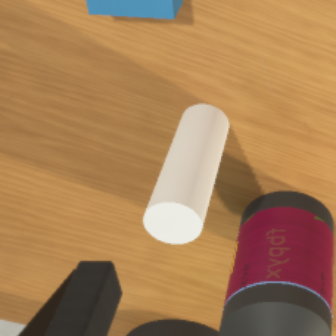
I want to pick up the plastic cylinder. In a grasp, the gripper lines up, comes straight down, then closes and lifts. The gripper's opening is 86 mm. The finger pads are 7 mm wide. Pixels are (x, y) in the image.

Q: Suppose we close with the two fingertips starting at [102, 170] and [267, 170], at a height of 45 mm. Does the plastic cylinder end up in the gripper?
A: Yes.
